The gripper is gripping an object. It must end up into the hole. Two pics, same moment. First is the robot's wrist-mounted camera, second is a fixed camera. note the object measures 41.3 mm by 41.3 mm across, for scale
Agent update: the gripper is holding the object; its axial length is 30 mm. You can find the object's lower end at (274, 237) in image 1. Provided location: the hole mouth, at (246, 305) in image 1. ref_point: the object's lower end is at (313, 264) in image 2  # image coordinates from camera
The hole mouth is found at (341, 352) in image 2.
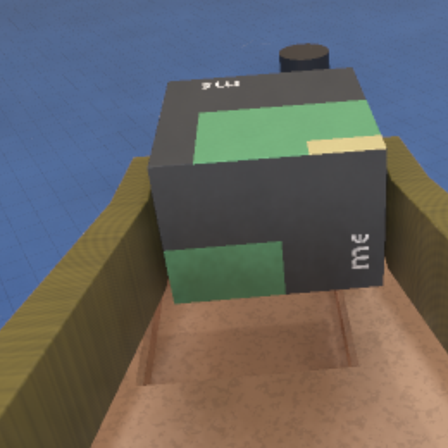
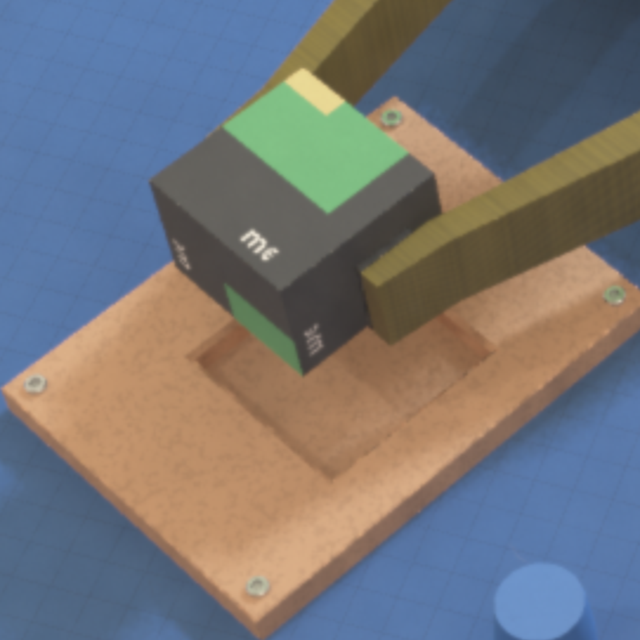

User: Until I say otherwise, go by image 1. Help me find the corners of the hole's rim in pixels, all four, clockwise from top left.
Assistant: (161, 259), (328, 245), (352, 362), (141, 381)
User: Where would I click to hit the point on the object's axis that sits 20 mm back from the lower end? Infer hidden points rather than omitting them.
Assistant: (267, 157)
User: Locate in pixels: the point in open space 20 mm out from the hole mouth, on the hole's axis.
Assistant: (237, 237)
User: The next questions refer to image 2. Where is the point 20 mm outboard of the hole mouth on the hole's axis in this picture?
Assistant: (328, 298)
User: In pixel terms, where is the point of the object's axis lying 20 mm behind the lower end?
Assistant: (299, 207)
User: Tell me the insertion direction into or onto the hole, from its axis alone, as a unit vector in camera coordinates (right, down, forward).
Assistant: [-0.01, 0.58, 0.81]
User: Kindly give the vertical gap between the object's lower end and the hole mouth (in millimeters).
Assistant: 21
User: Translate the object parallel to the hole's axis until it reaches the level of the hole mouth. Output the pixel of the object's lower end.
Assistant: (328, 322)
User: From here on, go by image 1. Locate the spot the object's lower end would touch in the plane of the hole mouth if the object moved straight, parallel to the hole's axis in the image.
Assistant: (280, 310)
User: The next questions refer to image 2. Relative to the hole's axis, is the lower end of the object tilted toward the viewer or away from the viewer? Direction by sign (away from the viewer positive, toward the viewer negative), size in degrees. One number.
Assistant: 0
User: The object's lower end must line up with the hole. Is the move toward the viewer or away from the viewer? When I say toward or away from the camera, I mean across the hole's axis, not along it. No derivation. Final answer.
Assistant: Toward
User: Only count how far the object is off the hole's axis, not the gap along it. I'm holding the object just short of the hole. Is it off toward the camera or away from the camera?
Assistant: It's off away from the camera.
